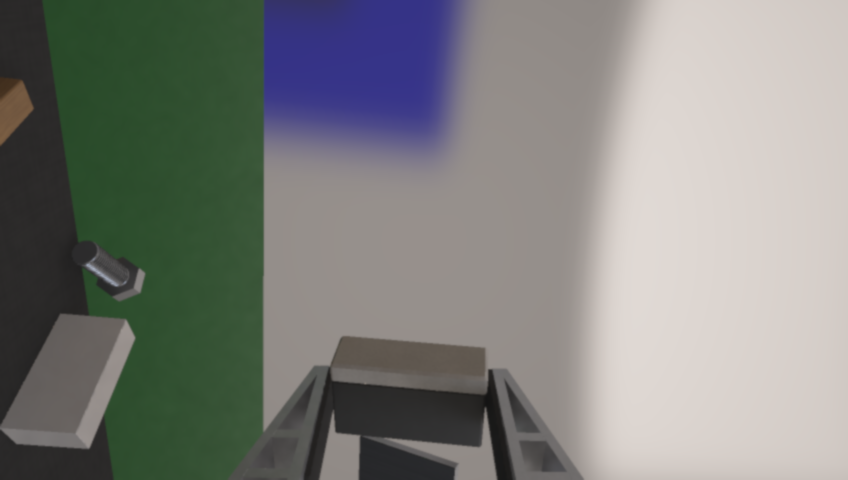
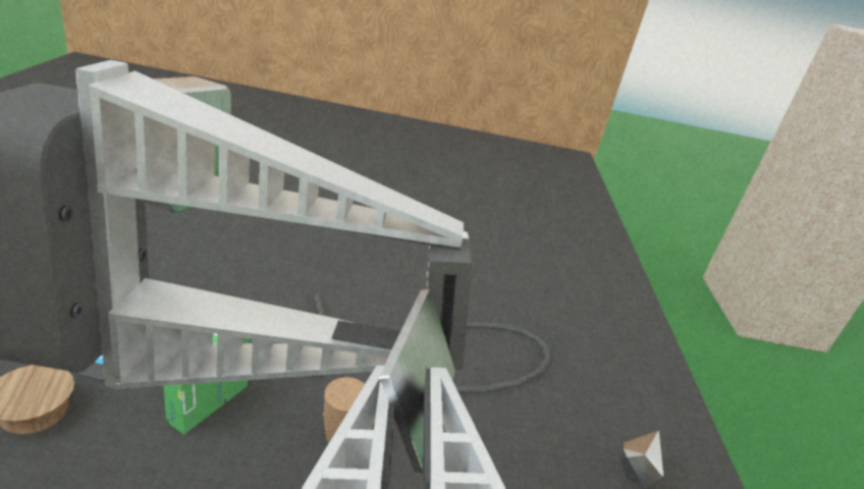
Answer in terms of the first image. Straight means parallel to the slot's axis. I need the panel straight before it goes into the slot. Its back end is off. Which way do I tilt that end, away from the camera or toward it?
Away from the camera.
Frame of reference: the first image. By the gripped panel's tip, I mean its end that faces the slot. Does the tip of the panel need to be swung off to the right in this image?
No.
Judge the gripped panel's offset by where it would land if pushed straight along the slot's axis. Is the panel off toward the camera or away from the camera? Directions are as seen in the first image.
toward the camera
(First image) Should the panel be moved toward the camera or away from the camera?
away from the camera
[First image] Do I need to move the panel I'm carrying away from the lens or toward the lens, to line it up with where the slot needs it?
I need to move it away from the lens.
